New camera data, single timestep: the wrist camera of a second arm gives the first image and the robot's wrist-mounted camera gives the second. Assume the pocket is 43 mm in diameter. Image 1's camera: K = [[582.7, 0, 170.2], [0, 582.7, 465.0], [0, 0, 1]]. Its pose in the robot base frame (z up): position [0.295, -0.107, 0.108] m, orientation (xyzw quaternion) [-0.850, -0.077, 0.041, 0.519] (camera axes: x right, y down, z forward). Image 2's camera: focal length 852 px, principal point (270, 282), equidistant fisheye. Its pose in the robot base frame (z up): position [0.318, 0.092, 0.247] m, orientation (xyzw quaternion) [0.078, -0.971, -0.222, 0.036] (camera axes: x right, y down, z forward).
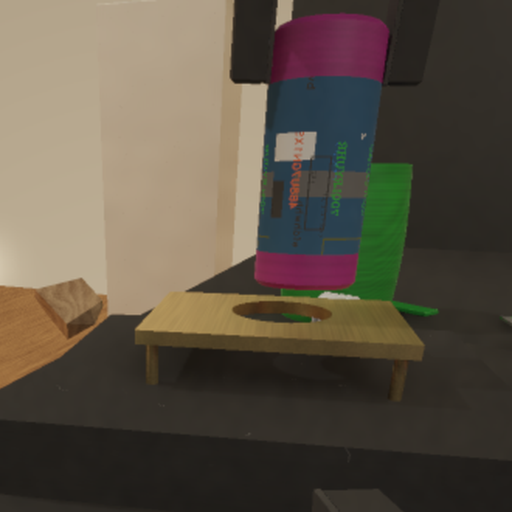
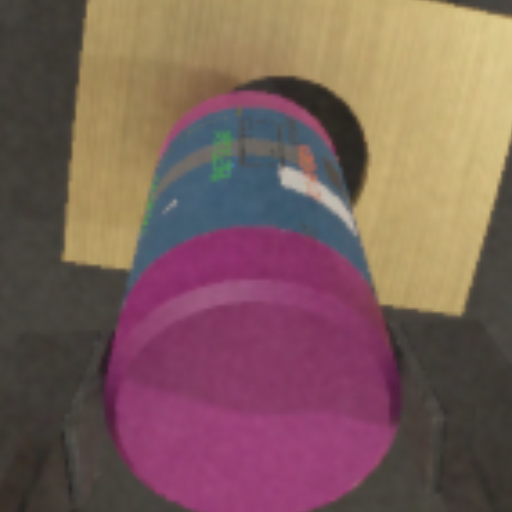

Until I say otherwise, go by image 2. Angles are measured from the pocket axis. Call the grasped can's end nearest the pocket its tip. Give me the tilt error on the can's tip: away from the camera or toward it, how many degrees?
Toward the camera, 3°
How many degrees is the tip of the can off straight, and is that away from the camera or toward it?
3°, toward the camera
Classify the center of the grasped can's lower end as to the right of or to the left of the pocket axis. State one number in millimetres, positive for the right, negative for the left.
-8.0
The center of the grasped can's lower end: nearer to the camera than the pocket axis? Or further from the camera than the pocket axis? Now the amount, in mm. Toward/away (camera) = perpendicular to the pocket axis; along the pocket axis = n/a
nearer, 1.3 mm
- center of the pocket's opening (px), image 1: (281, 311)
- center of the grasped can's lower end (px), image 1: (303, 284)
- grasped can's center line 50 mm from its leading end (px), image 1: (317, 150)
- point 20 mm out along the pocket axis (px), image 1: (286, 262)
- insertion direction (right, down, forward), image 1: [-0.01, 0.89, 0.46]
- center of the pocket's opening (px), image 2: (280, 163)
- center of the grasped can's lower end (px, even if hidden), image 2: (247, 177)
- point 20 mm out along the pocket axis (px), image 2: (284, 191)
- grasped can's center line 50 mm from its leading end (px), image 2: (249, 283)
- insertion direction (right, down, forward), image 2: [-0.04, -0.44, 0.90]
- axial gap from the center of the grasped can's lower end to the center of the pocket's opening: 11.5 mm
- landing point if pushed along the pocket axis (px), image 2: (246, 161)
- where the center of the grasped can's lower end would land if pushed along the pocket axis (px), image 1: (300, 311)
